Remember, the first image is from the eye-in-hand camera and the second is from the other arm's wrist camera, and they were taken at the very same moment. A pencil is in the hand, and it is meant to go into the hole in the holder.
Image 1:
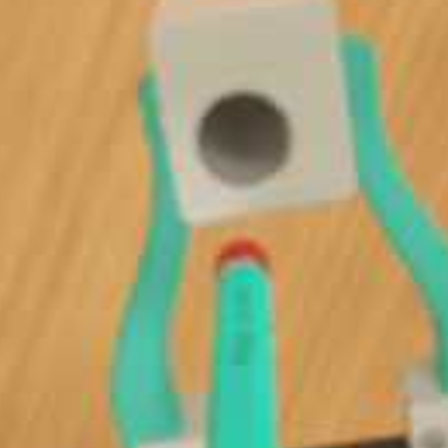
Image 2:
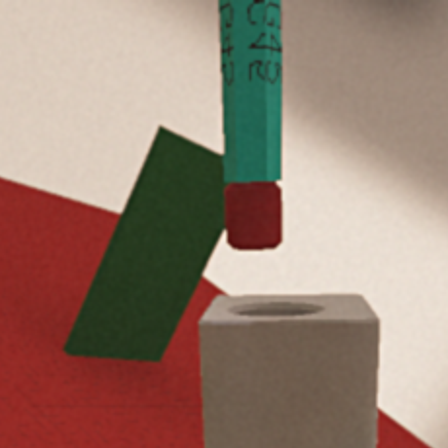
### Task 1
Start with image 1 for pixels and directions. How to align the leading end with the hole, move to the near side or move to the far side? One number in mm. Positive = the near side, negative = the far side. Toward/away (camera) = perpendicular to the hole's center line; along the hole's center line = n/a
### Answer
16.5
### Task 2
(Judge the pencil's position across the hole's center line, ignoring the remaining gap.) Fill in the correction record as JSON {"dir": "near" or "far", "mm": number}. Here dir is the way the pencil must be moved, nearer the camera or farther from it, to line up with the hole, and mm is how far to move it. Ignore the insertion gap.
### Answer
{"dir": "near", "mm": 16.5}
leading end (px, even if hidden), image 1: (242, 262)
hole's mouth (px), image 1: (243, 142)
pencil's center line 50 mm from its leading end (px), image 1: (241, 396)
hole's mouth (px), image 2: (275, 309)
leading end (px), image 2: (254, 249)
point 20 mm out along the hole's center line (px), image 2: (274, 188)
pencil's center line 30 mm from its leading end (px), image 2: (250, 22)
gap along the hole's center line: 11.3 mm
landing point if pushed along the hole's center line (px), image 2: (256, 324)
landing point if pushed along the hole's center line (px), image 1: (242, 239)
